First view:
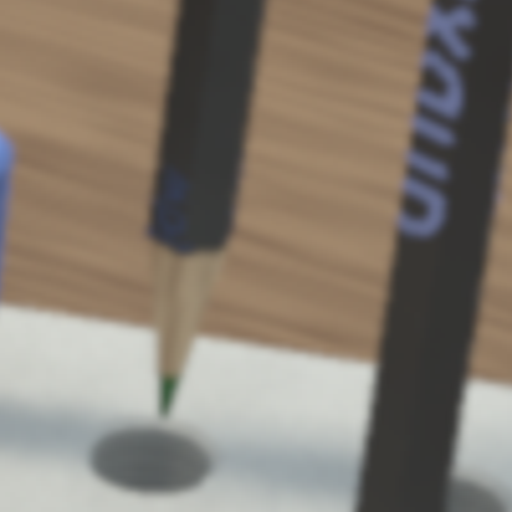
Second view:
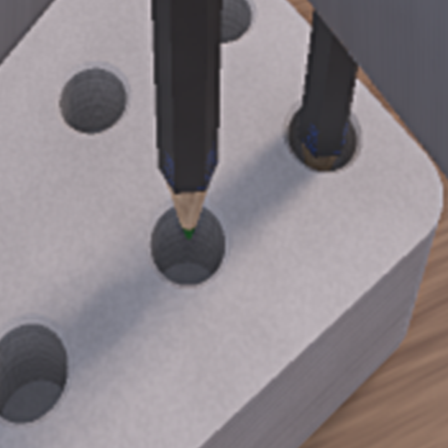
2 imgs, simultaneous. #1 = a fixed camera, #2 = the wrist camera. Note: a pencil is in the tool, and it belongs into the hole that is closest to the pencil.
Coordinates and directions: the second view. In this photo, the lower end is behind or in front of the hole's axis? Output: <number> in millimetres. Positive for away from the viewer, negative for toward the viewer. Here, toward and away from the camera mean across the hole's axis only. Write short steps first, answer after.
The second view: lower end at (188,236), hole at (188,240)
The first view: lower end at (164,414), hole at (150,454)
Let g be the gap along the axis, d the offset away from the second view's camera, and s the offset to the right in the second view
s ≈ 0.1 mm
In the second view it looks 0.5 mm out along the axis: 0.41 g + 0.91 d = 0.5
In the first view it looks 4.1 mm out along the axis: 0.83 g - 0.4 d + 0.39 s = 4.1
Solving: g = 4.2 mm, d = -1.4 mm
So: -1.4
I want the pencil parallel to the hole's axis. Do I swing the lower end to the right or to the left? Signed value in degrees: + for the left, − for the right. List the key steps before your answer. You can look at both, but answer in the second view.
Lower end at (188,236)
50 mm back along its center line: (187,51)
If it were straight, that would be at (192,50)
The difference has a component of 5.4 px to the left
At about 7.53 px/mm, that's 5.4 / 7.53 = 0.7 mm
Its top leans asin(0.7 / 50) = 1° that way, so its lower end points to the right
So: 1
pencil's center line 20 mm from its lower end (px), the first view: (188,244)
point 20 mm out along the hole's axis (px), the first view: (172,284)
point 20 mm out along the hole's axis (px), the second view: (189,175)
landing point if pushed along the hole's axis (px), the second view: (188,249)
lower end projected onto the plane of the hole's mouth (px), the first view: (159,449)
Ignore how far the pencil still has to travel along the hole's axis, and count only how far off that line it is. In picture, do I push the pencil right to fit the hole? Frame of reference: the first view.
No
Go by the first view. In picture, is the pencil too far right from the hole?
Yes
